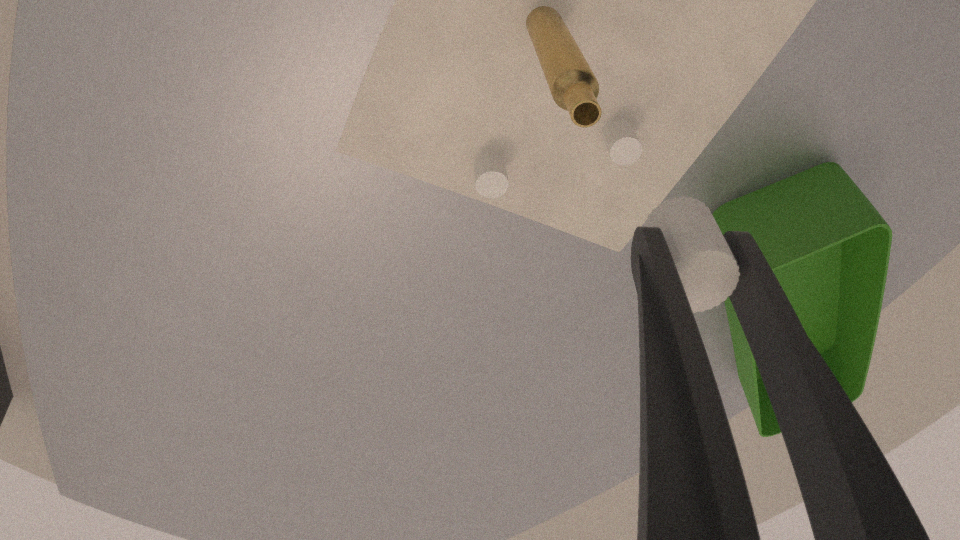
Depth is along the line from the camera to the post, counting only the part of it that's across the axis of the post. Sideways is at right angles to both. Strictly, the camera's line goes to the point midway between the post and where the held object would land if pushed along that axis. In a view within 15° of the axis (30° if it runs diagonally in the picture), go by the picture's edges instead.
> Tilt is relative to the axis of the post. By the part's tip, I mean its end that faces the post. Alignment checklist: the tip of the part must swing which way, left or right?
left
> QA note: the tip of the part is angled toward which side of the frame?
Right
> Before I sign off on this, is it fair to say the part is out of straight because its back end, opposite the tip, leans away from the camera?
No
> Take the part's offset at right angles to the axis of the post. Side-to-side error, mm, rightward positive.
10.8 mm
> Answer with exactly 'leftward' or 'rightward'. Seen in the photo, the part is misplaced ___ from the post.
rightward
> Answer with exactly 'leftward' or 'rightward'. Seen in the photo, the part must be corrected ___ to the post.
leftward
